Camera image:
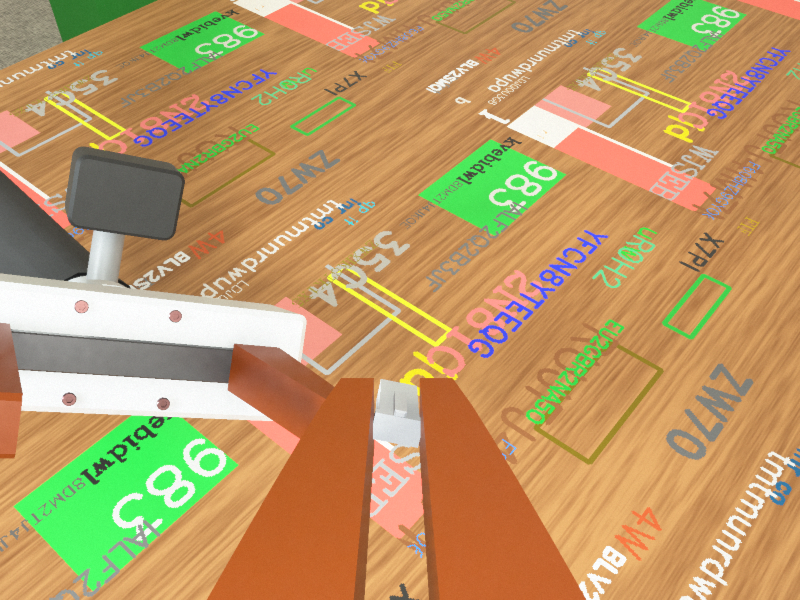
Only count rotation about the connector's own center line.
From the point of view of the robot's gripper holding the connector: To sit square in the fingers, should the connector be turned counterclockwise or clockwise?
counterclockwise
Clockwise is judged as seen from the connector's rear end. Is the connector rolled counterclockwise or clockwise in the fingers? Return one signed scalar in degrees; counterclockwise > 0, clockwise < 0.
-12
